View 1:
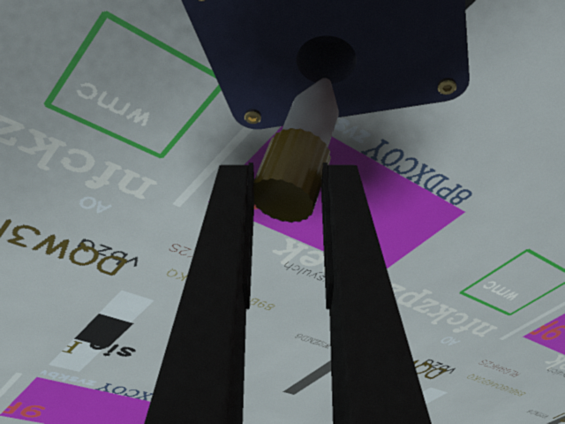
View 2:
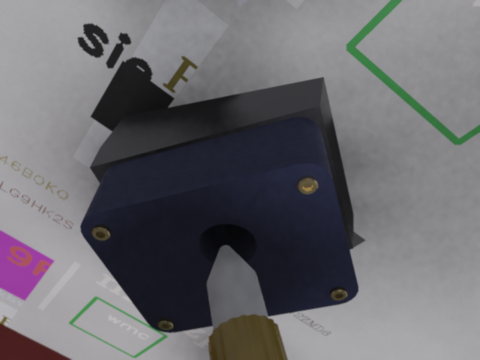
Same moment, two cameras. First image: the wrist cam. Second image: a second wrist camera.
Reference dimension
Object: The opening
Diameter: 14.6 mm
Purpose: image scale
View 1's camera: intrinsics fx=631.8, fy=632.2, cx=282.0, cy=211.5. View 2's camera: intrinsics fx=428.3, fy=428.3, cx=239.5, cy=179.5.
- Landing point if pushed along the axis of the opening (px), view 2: (226, 236)
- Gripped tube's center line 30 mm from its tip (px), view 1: (292, 172)

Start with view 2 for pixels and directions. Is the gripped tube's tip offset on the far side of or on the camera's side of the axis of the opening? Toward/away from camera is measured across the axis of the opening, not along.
Camera's side

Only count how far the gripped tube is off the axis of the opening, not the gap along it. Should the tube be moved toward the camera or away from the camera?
away from the camera
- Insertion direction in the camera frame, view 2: [0.03, -0.60, 0.80]
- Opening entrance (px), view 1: (326, 60)
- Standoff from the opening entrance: 4.3 mm
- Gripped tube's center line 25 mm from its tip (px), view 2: (245, 343)
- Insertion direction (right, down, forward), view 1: [0.07, -0.78, 0.62]
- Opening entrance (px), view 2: (227, 245)
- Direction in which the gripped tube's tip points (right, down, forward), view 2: [-0.18, -0.58, 0.80]
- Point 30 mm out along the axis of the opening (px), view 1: (321, 150)
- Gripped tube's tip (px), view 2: (225, 249)

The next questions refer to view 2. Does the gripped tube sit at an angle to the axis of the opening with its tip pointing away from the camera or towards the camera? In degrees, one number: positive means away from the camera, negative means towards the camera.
2
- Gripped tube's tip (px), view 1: (325, 82)
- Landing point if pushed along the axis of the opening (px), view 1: (326, 71)

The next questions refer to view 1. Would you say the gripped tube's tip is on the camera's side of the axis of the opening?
No

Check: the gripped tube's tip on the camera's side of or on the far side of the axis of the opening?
Far side
